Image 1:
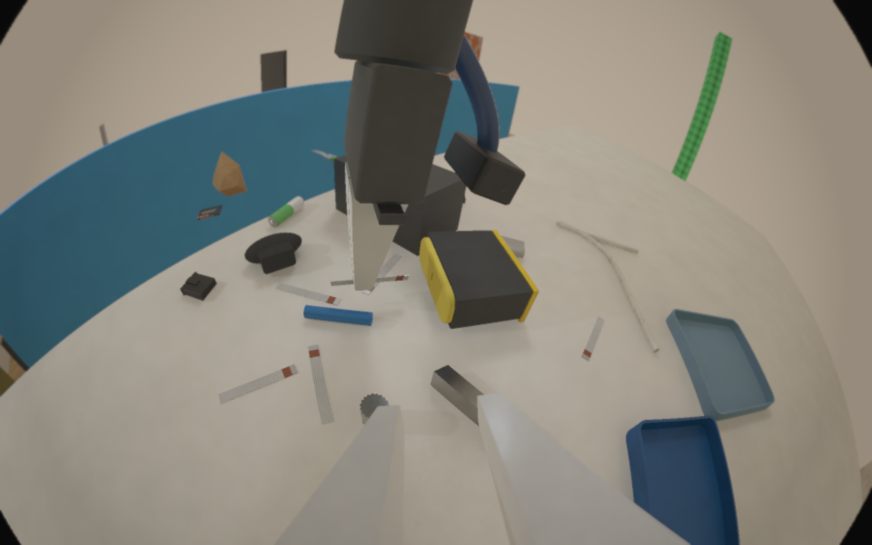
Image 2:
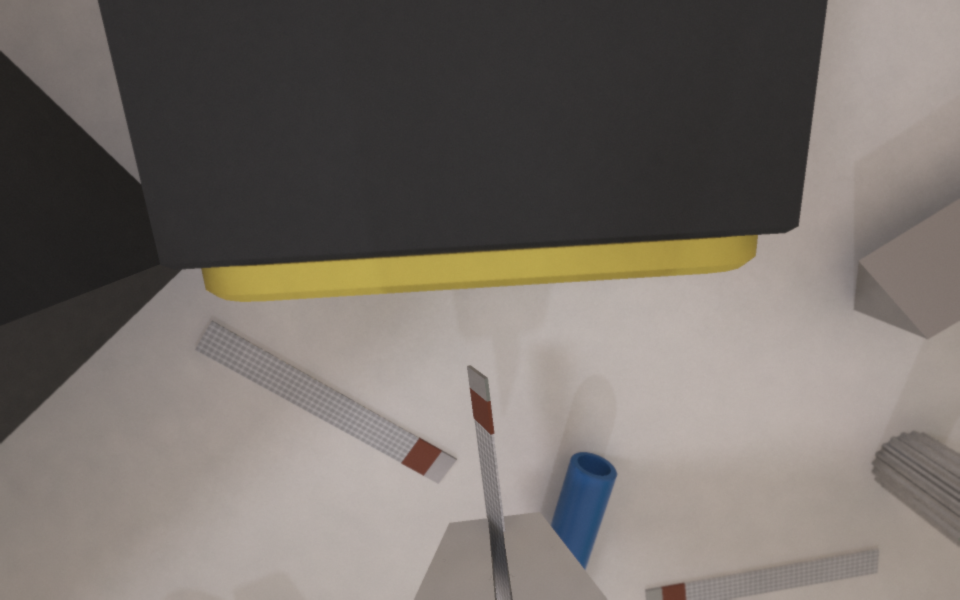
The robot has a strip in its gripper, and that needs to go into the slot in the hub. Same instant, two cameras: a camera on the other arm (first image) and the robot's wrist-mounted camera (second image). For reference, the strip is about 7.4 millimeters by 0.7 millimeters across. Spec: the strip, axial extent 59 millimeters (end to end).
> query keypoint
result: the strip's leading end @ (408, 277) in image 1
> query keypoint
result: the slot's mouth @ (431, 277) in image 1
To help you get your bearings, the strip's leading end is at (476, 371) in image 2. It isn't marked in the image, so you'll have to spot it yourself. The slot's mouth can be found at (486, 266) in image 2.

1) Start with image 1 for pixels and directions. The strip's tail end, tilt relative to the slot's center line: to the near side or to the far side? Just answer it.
near side

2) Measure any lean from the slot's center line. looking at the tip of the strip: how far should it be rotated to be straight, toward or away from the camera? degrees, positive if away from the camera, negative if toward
-5°

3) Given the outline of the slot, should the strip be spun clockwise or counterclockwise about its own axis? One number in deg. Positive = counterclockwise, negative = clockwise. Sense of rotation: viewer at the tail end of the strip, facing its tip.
21

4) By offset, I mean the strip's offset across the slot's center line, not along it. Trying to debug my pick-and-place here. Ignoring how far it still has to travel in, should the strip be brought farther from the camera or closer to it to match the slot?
Closer

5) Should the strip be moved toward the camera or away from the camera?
toward the camera

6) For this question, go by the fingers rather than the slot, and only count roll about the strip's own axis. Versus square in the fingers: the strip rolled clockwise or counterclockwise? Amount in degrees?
clockwise, 21°

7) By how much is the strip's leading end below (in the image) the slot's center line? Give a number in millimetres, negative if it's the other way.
-1

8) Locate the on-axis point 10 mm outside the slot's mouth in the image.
(419, 278)

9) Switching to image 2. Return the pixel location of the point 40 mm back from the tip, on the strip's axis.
(501, 571)

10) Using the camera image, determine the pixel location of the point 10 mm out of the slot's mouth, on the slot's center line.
(489, 326)

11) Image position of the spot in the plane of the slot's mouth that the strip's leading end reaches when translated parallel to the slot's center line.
(470, 266)

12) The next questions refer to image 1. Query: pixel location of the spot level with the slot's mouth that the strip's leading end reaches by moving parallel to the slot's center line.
(430, 275)
